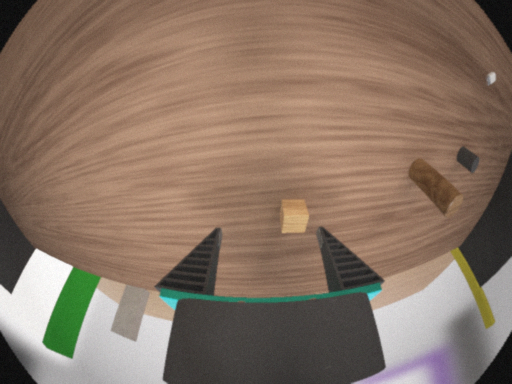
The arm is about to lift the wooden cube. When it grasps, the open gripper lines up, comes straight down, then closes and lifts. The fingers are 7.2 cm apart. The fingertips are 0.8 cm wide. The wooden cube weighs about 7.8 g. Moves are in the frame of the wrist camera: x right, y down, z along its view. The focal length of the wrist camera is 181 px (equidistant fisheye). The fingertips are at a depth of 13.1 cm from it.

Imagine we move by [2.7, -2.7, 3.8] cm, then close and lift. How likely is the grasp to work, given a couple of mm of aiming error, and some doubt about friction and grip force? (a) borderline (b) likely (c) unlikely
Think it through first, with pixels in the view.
Open fingertips: [257, 194] and [330, 194]
Their height above the table: 0.7 cm
Way in: clear.
Between the pads: nothing. They close 0.7 cm to the side of it.
Answer: c

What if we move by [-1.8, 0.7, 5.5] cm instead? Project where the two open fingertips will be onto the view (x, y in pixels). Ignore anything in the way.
[215, 226] and [283, 227]

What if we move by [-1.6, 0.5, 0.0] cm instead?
[202, 236] and [296, 237]

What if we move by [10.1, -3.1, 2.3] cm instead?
[338, 189] and [394, 190]
